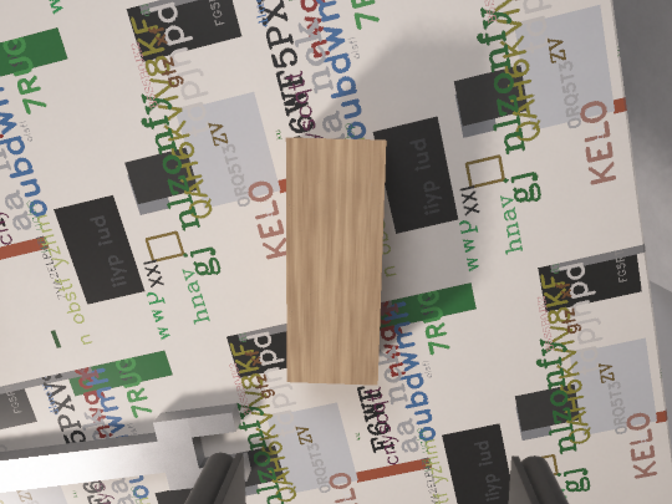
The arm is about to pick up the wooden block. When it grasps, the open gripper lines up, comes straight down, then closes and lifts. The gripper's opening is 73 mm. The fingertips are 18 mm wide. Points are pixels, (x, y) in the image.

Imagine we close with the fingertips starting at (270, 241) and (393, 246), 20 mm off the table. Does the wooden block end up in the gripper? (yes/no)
yes
